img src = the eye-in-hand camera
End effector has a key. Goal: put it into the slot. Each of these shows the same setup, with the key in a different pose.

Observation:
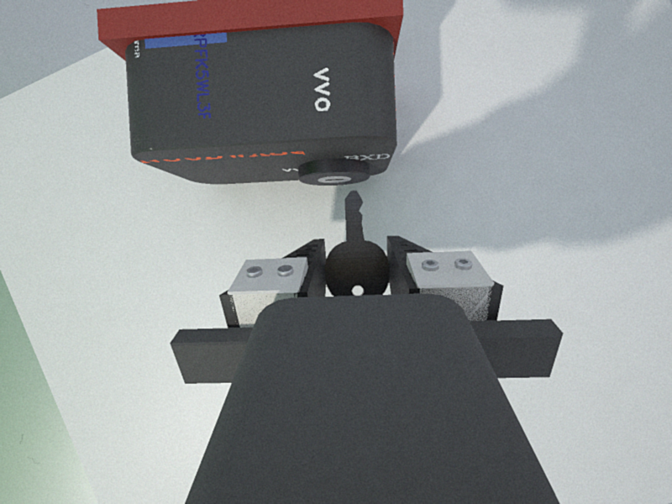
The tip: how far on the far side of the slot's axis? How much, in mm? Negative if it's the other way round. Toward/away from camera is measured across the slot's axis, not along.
-8.2
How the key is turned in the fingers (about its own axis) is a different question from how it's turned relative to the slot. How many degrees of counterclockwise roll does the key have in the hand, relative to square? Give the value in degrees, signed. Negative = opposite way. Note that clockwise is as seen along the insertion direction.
-1
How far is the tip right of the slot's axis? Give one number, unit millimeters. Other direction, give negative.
7.1
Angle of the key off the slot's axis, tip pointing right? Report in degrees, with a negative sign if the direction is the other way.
0
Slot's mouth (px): (334, 179)
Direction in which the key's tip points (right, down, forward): [-0.04, -1.00, -0.02]
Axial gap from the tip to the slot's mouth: 6.0 mm

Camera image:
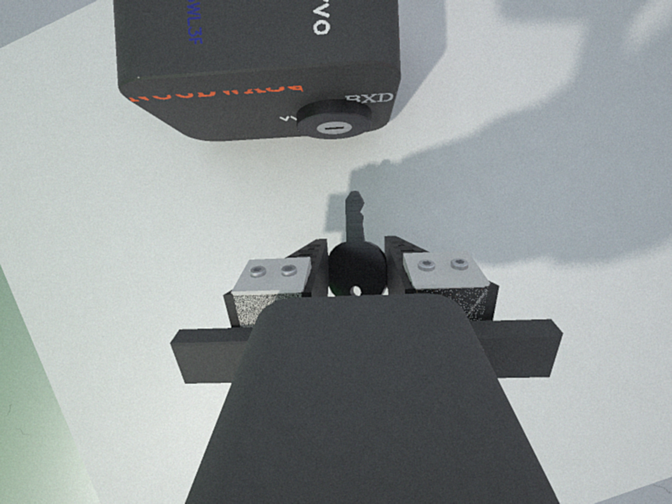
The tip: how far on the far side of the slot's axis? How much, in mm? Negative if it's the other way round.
-3.5
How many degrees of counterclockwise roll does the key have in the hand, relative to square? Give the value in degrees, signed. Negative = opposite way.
21
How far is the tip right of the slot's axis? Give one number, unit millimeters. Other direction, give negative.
6.5
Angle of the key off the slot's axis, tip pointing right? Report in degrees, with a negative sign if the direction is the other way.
1
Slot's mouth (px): (334, 128)
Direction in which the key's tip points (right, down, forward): [-0.03, -1.00, -0.07]
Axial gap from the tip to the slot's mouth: 24.1 mm

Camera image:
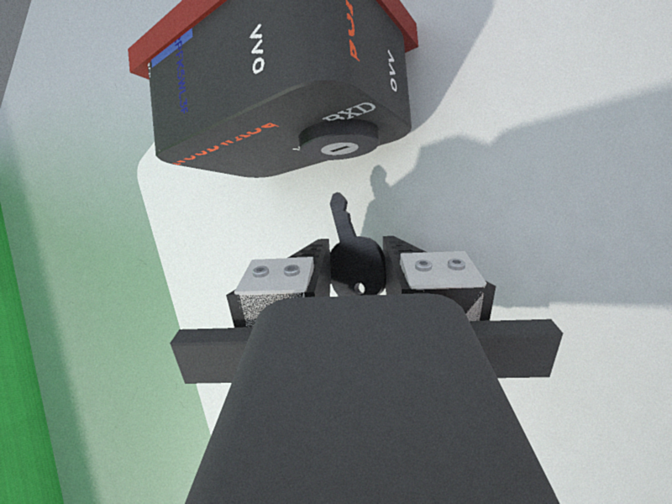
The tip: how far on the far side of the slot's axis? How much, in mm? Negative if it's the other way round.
9.7
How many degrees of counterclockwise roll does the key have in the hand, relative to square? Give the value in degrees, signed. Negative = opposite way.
32
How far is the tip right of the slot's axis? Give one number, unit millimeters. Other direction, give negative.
-2.7
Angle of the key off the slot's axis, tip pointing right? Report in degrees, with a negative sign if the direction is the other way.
-9
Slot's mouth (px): (339, 148)
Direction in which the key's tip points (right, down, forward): [-0.25, -0.96, 0.12]
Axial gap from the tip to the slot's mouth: 13.4 mm

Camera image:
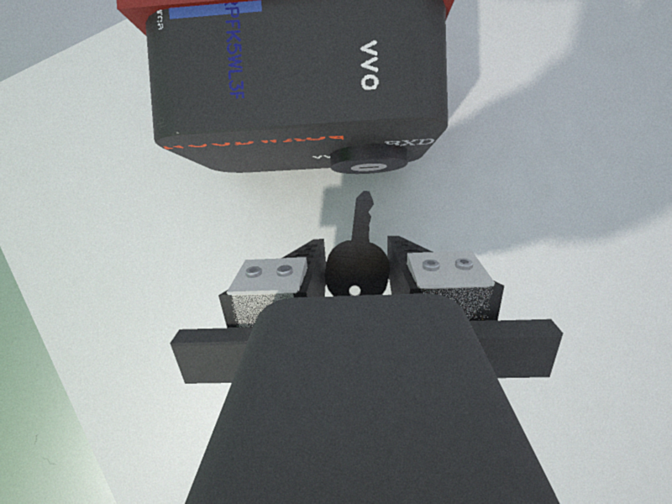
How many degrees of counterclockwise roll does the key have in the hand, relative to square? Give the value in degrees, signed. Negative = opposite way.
0
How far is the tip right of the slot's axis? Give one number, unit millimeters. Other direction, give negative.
-1.2
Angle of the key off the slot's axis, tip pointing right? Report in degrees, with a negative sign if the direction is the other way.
9
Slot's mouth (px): (368, 167)
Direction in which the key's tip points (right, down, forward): [0.11, -0.99, -0.06]
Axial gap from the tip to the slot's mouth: 8.5 mm

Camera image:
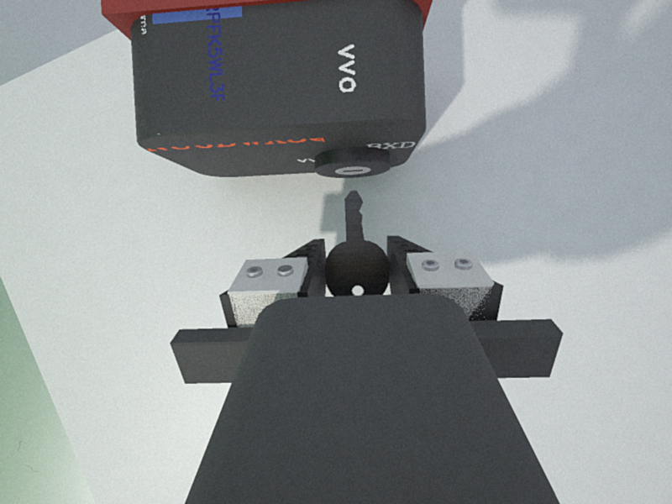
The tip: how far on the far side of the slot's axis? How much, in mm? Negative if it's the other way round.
0.0
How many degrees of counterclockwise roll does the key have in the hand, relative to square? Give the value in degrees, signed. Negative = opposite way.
0
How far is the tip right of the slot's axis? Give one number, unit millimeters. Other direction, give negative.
0.0
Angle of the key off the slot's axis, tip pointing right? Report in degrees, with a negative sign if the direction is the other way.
0
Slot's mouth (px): (352, 170)
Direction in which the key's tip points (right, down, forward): [-0.04, -1.00, -0.02]
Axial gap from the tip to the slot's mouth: 7.3 mm

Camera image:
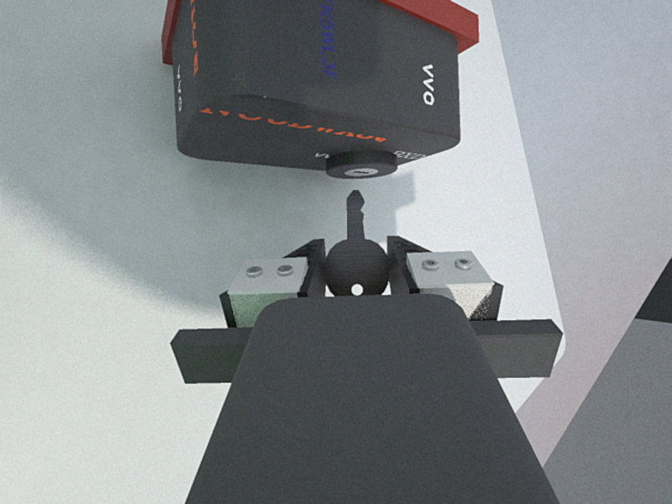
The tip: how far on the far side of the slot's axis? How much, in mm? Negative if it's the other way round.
-5.9
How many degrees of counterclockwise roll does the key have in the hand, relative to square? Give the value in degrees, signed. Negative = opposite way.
0
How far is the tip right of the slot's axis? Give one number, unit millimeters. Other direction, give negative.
-2.4
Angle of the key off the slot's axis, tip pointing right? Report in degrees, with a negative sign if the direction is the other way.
1
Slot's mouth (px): (361, 172)
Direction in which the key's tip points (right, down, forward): [-0.01, -1.00, 0.06]
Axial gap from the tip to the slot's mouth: 7.8 mm

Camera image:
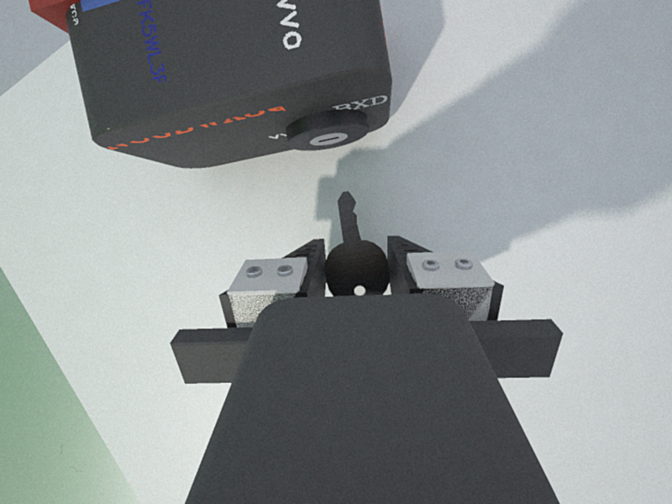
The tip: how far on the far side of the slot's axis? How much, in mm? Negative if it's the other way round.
7.5
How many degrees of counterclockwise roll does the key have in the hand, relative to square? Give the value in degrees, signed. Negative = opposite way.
0
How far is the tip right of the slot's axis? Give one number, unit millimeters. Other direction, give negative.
2.7
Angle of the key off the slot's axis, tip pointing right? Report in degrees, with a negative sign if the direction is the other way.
2
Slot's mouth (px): (328, 139)
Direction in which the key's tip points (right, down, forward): [-0.14, -0.99, -0.05]
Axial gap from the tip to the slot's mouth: 17.5 mm

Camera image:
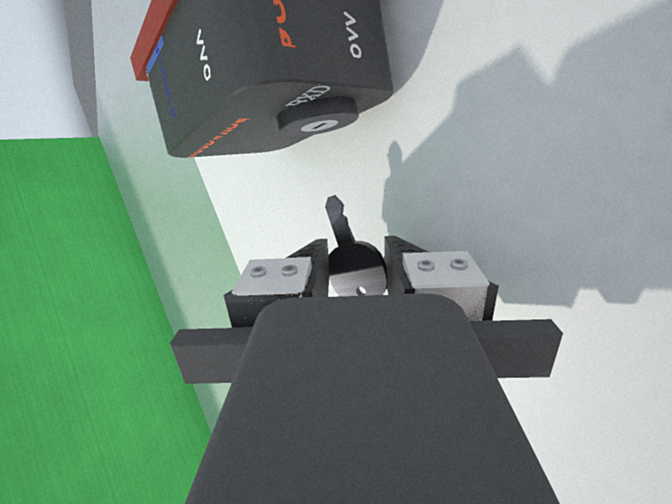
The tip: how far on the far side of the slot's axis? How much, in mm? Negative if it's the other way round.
1.2
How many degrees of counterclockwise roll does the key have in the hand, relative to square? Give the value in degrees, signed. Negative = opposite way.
27
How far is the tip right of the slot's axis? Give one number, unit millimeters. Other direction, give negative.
-0.5
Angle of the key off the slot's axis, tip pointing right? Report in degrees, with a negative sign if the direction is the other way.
-7
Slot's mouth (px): (319, 125)
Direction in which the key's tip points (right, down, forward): [-0.32, -0.94, -0.16]
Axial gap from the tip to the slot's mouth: 24.0 mm
